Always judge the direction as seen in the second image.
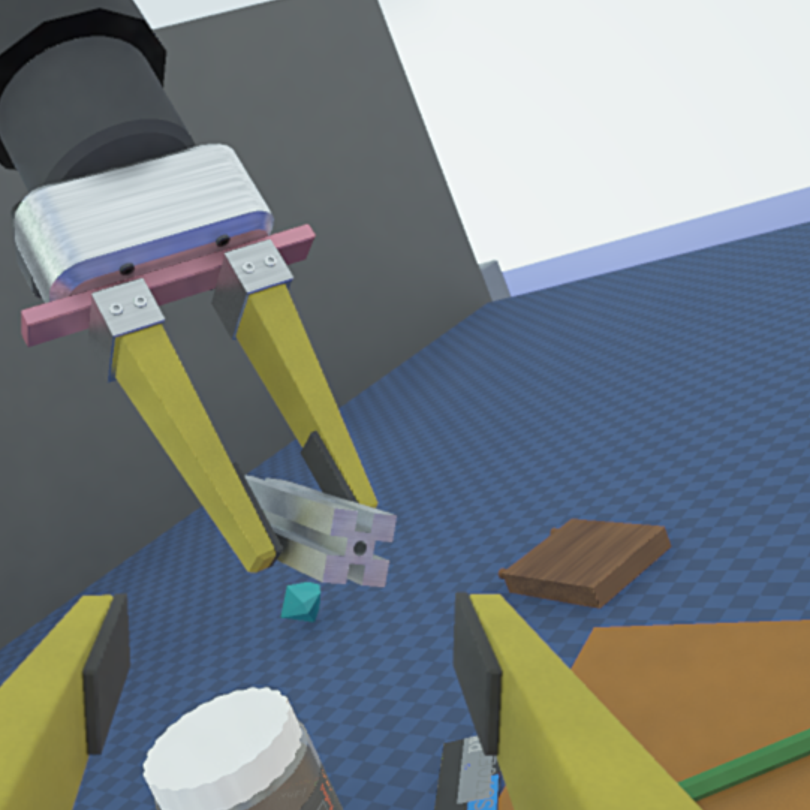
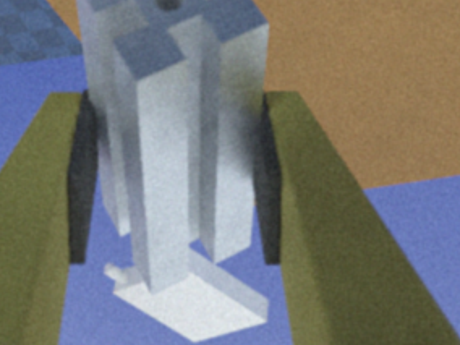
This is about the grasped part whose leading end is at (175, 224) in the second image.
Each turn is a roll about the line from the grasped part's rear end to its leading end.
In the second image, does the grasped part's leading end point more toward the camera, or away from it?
Away
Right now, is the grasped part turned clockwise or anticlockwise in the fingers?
Anticlockwise
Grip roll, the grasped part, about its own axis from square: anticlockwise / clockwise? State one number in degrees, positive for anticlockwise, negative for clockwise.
27.6
